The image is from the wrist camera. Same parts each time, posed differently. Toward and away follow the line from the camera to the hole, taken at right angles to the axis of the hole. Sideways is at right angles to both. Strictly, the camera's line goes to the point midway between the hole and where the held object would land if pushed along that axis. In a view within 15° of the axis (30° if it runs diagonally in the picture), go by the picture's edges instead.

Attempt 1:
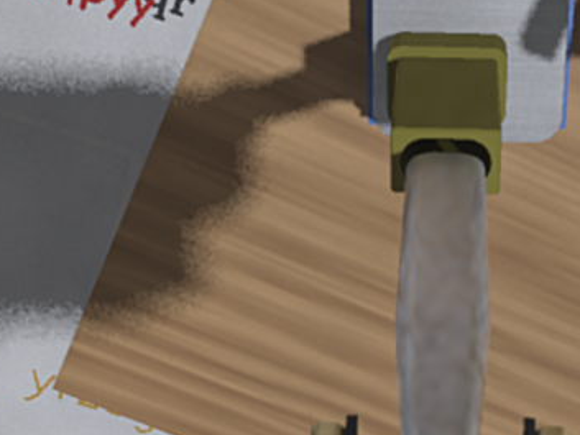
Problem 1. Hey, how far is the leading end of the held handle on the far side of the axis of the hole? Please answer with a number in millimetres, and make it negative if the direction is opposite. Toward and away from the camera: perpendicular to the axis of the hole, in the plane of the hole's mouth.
0.0

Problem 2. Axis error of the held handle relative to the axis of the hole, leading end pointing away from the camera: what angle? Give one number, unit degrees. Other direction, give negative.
0

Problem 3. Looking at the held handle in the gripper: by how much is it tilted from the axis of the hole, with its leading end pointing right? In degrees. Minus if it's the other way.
0
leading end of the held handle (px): (445, 162)
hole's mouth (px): (445, 162)
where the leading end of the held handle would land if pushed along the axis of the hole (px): (445, 162)
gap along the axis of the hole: 0.2 mm

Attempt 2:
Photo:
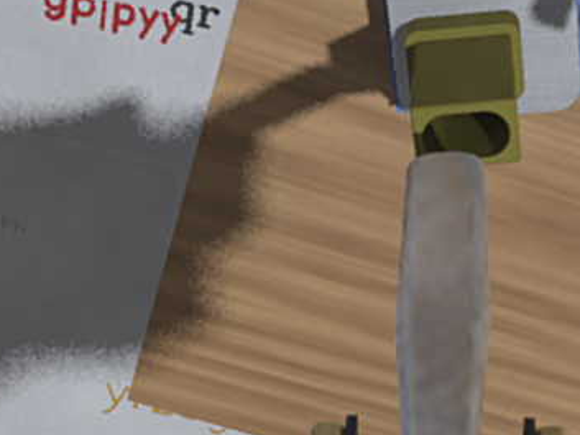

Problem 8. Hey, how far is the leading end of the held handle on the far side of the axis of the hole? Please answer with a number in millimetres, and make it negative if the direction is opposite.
0.1

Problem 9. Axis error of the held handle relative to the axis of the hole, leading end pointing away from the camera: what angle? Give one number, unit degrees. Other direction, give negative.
0

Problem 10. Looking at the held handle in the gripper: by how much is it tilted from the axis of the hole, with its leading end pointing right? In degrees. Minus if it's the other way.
0
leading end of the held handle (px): (445, 162)
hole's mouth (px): (466, 136)
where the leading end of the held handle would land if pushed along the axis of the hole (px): (446, 136)
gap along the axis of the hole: 11.6 mm

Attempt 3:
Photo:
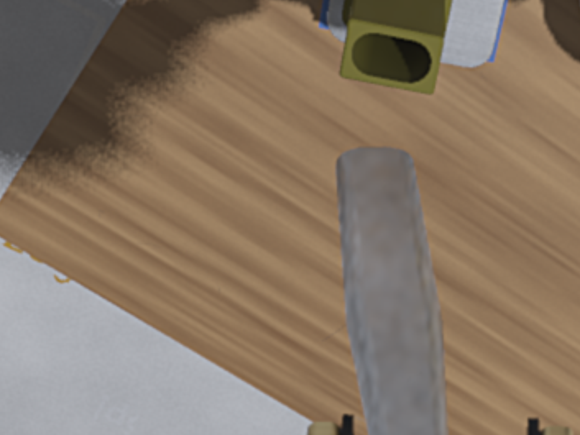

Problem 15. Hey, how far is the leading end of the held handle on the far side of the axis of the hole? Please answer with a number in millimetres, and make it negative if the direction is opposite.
2.5

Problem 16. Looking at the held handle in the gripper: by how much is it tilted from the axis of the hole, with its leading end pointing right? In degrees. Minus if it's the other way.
-6
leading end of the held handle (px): (373, 157)
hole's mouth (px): (391, 58)
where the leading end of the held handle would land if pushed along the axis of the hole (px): (384, 69)
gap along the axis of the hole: 43.3 mm

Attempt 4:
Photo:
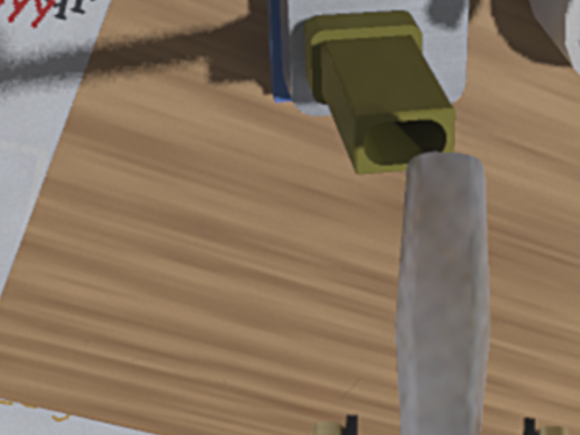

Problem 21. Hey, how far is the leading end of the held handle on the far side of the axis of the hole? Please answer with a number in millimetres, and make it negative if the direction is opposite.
-4.4

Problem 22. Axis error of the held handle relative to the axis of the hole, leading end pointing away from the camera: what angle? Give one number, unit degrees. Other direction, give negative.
9

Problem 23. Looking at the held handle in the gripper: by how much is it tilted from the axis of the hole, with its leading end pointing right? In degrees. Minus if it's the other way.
11
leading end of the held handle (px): (445, 162)
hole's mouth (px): (405, 142)
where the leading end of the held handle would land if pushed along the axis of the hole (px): (418, 111)
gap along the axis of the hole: 21.0 mm

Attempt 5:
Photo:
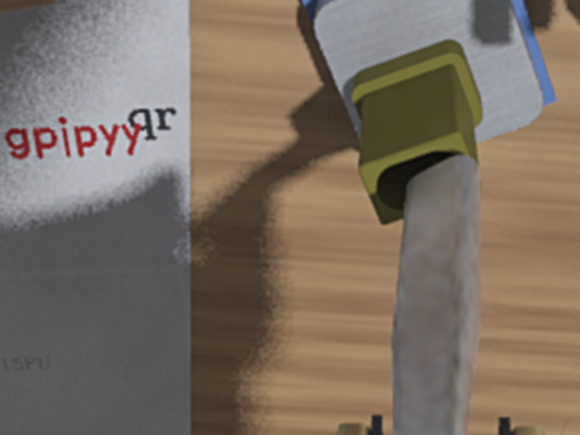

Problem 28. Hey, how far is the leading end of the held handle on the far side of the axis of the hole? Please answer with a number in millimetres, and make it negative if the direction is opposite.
-1.9

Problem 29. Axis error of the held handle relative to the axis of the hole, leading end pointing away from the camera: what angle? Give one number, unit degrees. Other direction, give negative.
1

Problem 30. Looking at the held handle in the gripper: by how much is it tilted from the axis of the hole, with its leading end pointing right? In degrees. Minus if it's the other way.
3
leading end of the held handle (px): (443, 172)
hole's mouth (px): (420, 180)
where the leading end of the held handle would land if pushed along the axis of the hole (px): (443, 169)
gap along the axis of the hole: 1.6 mm

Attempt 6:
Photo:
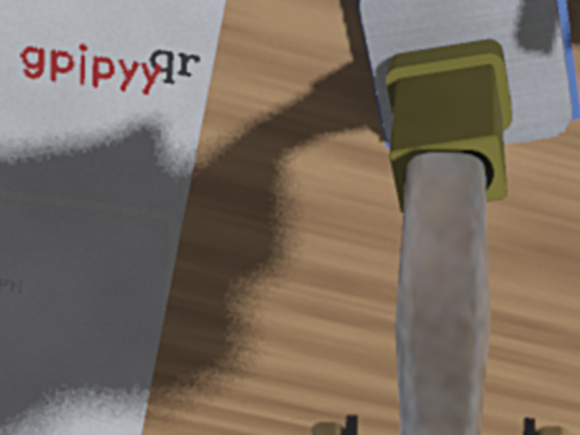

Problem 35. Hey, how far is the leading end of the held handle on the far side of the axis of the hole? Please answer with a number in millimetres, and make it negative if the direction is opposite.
-2.6

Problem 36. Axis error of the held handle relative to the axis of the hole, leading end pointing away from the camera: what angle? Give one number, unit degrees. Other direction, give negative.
0

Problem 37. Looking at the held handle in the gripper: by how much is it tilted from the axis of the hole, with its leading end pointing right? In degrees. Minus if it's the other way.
0
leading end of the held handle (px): (445, 162)
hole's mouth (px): (448, 176)
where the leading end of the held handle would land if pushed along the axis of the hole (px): (445, 162)
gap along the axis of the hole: 0.1 mm

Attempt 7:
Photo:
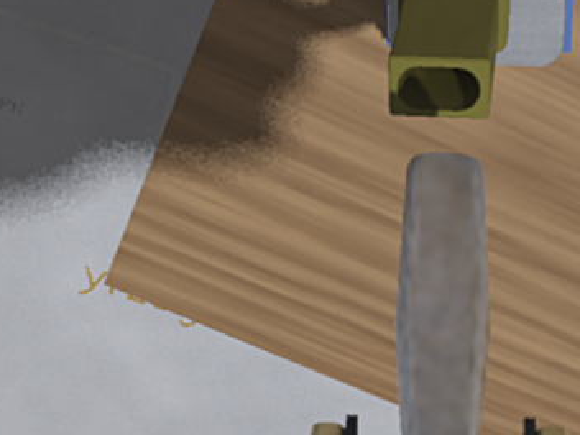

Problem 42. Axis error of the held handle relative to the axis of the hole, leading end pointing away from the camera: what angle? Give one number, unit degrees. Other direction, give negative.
5

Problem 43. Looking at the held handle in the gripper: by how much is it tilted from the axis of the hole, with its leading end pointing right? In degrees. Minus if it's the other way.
-3
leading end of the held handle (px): (445, 162)
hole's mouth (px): (438, 88)
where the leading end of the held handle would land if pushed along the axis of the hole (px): (457, 91)
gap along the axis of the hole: 28.8 mm

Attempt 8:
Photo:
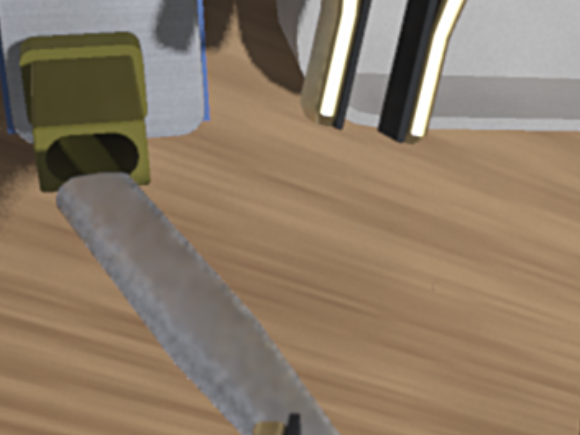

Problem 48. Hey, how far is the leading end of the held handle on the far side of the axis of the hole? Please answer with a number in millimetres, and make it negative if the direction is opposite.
-1.4

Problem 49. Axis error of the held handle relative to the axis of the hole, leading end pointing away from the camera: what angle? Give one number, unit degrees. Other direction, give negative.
-1

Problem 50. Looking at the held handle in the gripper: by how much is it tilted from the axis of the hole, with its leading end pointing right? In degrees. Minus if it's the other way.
-15
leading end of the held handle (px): (89, 186)
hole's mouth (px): (92, 157)
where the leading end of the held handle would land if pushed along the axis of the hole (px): (85, 150)
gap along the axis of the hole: 15.5 mm
